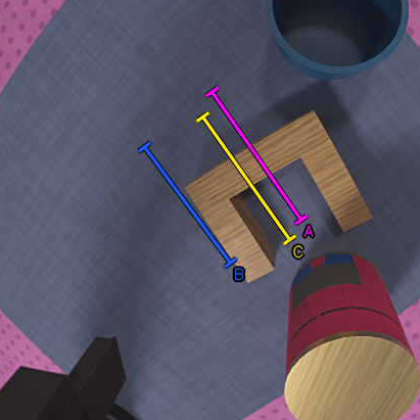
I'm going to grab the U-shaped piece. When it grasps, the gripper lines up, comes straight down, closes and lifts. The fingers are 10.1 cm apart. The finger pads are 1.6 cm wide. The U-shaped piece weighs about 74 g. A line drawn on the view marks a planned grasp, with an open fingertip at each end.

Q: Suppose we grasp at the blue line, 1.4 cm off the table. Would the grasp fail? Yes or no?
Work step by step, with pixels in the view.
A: Open fingertips: (144, 147) and (230, 262)
Way in: a finger hits the U-shaped piece at (239, 269).
Answer: Yes
